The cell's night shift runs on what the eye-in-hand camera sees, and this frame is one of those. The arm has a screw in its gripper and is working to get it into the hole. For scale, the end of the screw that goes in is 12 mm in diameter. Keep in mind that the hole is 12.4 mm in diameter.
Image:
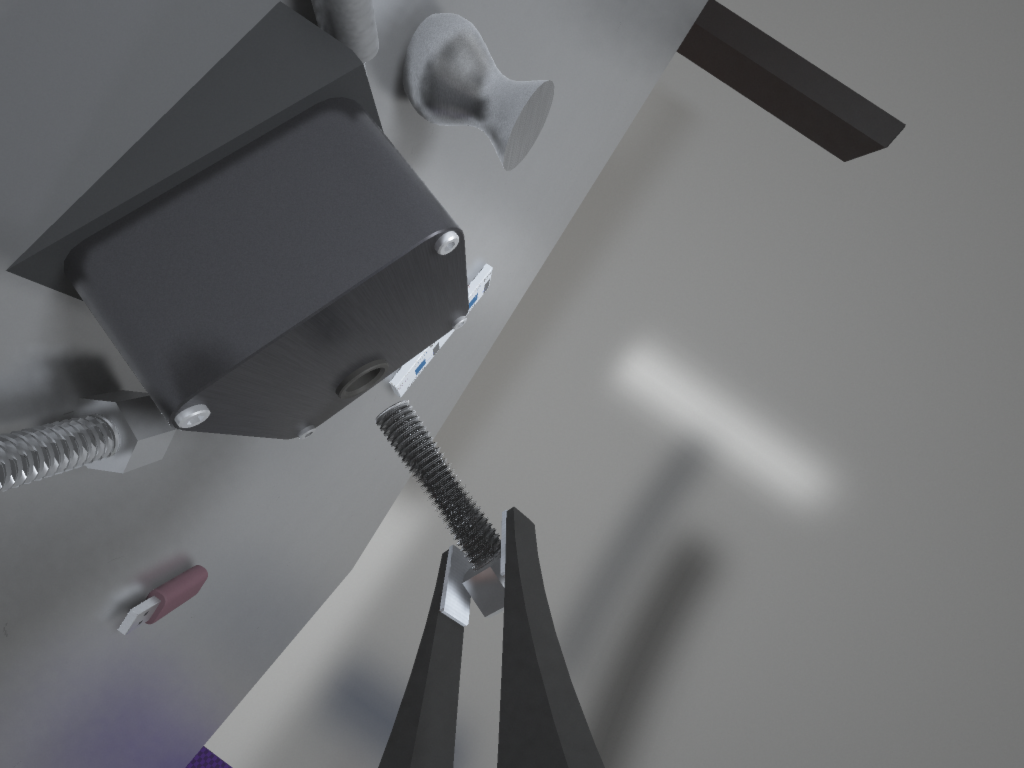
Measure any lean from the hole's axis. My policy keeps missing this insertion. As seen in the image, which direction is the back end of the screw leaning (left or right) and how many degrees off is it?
Left, 3 degrees
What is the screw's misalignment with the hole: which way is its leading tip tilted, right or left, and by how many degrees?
Right, 3 degrees
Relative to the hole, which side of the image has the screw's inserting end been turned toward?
Right
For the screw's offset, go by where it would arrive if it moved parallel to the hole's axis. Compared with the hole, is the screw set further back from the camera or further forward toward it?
Further forward
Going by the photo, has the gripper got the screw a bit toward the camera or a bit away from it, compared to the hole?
A bit toward the camera, 3 mm.
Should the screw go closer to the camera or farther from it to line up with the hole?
Farther
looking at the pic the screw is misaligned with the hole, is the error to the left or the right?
to the right
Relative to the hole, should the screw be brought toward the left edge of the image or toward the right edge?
It should be brought toward the left edge.
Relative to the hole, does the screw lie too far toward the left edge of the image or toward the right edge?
It lies too far toward the right edge.
